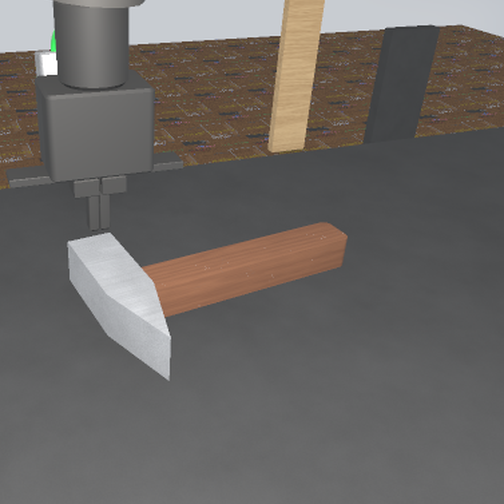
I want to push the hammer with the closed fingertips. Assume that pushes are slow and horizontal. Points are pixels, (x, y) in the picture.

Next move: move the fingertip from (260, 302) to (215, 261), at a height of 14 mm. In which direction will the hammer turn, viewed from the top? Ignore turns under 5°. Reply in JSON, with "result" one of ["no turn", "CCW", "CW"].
{"result": "CCW"}
